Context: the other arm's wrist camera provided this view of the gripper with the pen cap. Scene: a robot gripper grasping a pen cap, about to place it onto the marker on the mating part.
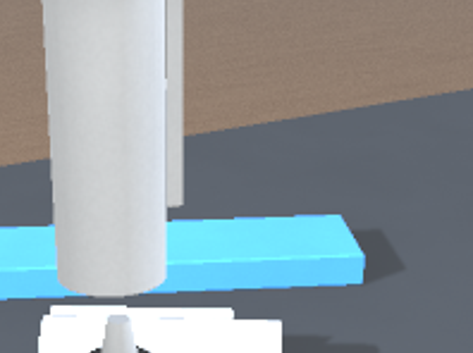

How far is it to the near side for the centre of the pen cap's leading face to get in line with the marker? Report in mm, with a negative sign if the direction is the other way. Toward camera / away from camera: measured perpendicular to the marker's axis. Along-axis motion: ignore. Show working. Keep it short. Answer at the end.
Lower end at x=112, y=277, marker at x=118, y=318
Gap along the axis ≈ 5.4 mm
Pushed straight on, it lands at x=112, y=307
Its miss has a component of 11.4 px to the far side
Scale that way ≈ 2.62 px/mm
Offset = 11.4 / 2.62 = 4.4 mm
Answer: +4.4
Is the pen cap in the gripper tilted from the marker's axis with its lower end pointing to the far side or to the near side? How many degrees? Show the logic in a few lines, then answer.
Lower end at x=112, y=277
30 mm back along its center line: x=106, y=90
If it were straight, that would be at x=107, y=93
The difference has a component of 2.9 px to the far side
At about 1.87 px/mm, that's 2.9 / 1.87 = 1.6 mm
Its top leans asin(1.6 / 30) = 3° that way, so its lower end points to the near side
Answer: 3° to the near side
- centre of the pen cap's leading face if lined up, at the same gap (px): x=117, y=288
